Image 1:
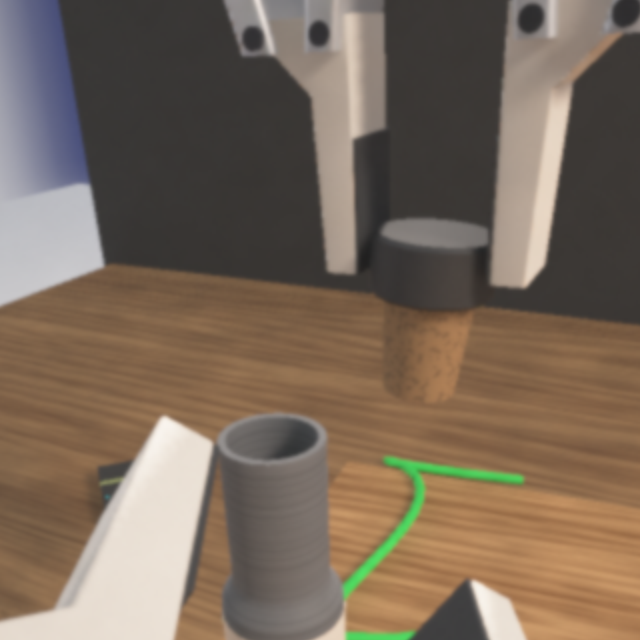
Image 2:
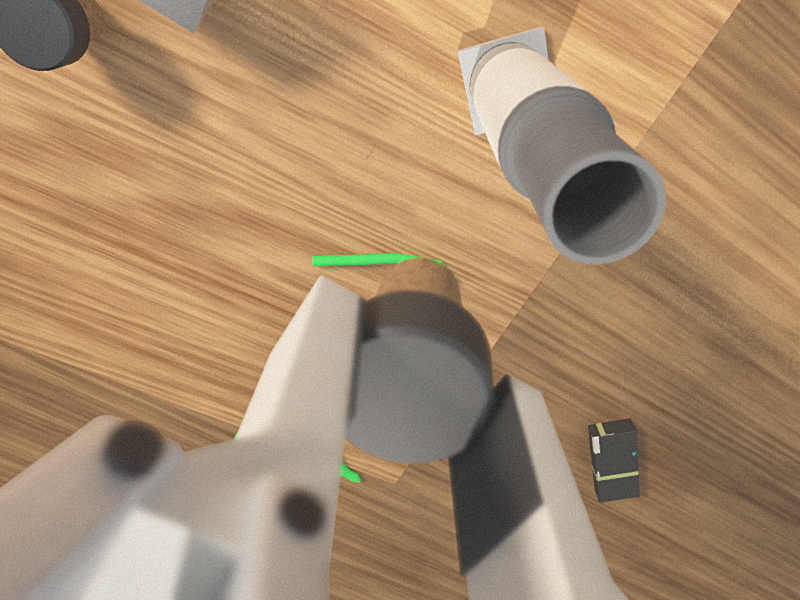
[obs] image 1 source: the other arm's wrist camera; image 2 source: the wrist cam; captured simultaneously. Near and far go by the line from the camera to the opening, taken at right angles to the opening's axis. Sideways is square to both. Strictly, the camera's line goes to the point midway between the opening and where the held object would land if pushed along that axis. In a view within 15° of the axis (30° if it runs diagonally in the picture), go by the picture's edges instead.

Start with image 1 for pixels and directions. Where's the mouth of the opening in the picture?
(271, 437)
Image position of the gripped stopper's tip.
(418, 387)
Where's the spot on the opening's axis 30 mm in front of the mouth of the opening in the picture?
(262, 304)
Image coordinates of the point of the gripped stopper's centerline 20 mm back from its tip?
(428, 307)
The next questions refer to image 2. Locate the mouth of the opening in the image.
(604, 210)
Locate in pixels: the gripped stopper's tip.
(419, 293)
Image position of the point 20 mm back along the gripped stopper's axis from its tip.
(413, 345)
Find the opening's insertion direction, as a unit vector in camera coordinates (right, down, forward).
[0.01, -0.50, 0.86]
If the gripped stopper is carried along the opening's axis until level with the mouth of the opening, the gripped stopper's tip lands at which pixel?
(419, 292)
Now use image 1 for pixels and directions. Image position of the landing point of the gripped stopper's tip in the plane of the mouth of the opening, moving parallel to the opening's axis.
(418, 390)
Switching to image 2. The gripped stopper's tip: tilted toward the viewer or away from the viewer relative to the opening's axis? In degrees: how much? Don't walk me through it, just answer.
away, 2.3°
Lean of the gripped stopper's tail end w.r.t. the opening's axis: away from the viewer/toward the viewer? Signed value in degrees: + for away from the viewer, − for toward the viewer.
-2.3
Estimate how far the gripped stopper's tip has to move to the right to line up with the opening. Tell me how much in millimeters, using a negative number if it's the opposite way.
41.0
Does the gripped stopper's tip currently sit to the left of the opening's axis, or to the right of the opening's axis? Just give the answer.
left
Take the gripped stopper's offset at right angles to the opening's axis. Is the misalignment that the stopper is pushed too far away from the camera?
Yes
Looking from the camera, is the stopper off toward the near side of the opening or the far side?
Far side
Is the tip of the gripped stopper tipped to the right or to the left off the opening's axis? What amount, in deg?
right, 3.7°
